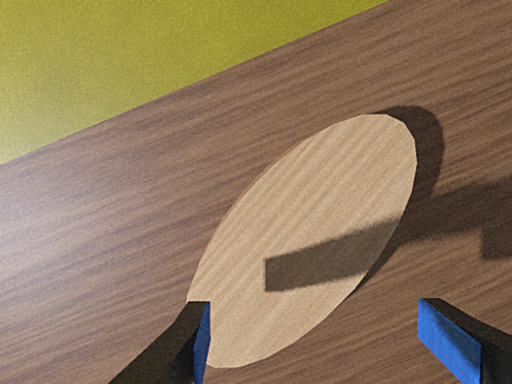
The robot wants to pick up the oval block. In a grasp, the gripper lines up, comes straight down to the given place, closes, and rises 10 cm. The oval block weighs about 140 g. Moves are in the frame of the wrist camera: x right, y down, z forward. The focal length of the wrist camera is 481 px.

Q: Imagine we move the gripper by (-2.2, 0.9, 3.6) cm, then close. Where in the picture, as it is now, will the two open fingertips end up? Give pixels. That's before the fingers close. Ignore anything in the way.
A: (165, 319) and (335, 316)

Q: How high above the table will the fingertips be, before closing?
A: 4.0 cm

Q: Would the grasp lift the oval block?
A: No.

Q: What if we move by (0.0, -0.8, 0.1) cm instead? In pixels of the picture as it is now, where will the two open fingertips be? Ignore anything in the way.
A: (210, 297) and (416, 294)
